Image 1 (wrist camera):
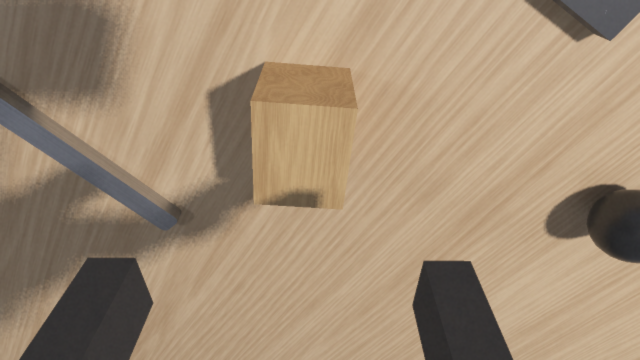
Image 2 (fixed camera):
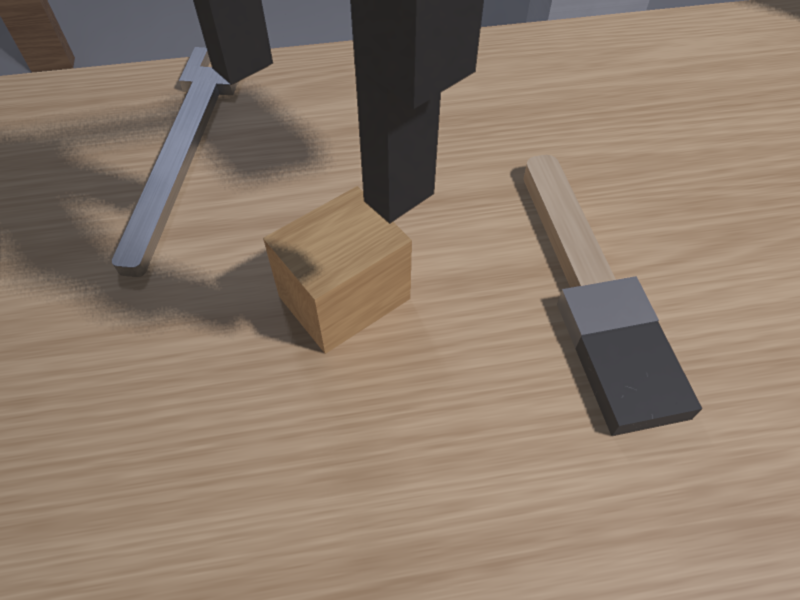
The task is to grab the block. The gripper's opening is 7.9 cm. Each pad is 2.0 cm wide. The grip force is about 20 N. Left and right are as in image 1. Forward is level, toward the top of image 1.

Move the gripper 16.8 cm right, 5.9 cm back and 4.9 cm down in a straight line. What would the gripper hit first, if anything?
Nothing
